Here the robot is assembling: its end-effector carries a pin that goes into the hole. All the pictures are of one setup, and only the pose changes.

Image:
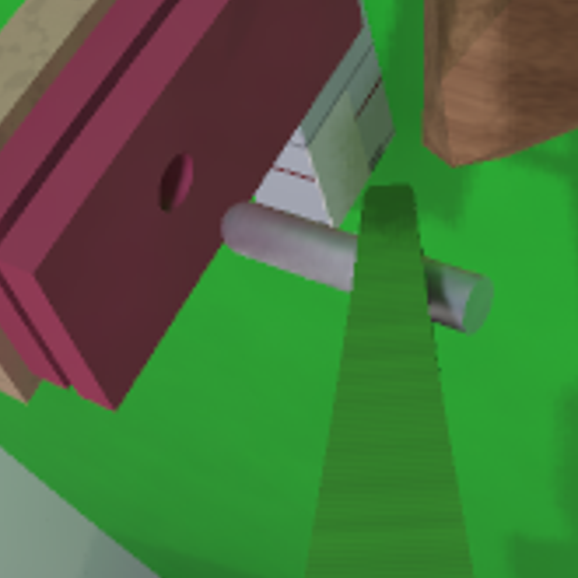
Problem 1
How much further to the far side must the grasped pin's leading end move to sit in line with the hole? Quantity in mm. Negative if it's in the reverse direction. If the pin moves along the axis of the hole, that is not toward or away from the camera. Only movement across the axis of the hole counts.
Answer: -4
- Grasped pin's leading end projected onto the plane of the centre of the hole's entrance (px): (186, 205)

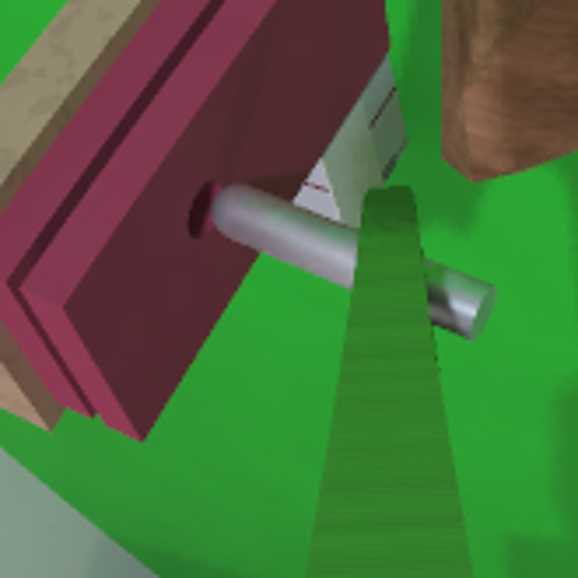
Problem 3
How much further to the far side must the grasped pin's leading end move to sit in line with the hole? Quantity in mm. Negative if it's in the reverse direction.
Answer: -1
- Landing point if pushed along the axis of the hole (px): (214, 201)

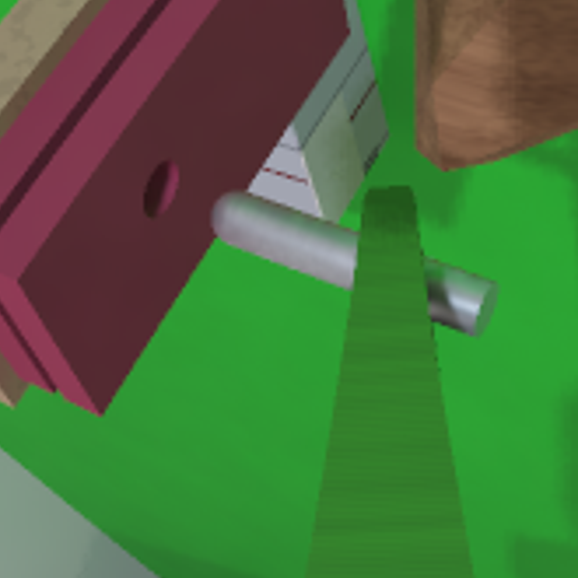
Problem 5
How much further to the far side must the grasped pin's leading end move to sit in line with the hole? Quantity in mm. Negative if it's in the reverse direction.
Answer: 0
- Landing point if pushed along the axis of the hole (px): (161, 189)

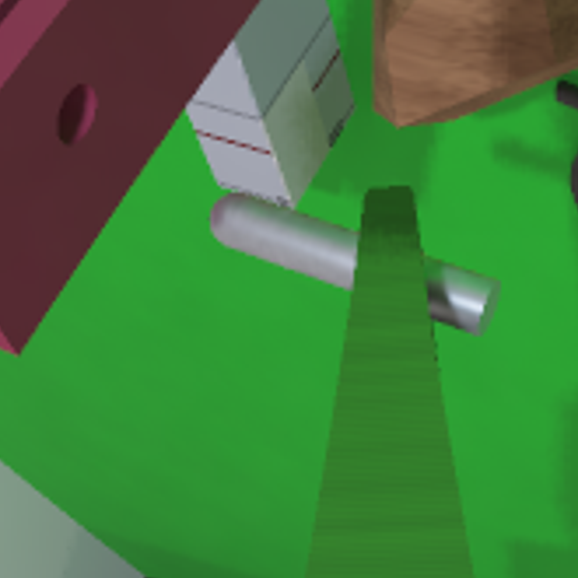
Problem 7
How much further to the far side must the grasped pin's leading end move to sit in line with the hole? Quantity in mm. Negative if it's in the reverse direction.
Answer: -10
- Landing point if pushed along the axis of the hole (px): (107, 173)

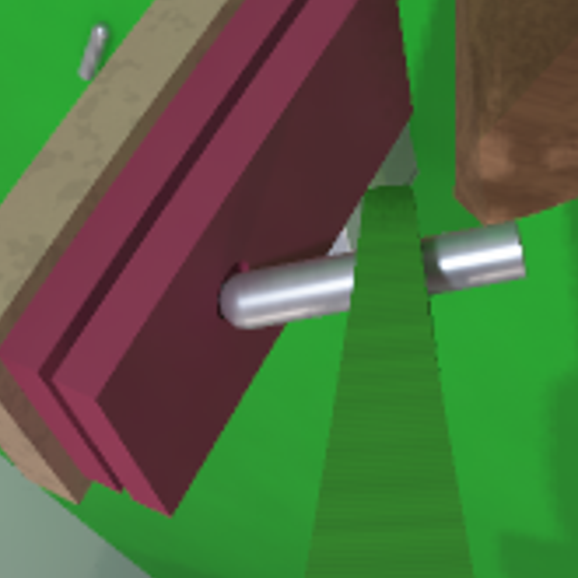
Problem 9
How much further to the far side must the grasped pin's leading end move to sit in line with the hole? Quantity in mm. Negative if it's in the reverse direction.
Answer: 3
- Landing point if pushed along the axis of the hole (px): (216, 303)

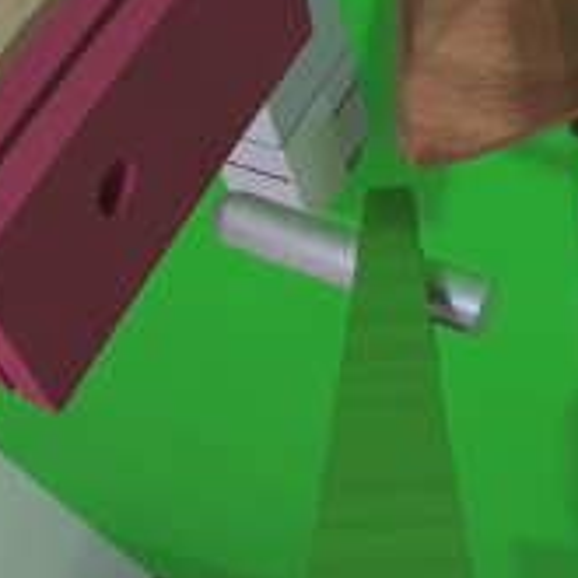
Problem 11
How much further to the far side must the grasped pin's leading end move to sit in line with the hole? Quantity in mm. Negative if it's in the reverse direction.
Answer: -2
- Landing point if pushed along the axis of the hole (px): (131, 177)
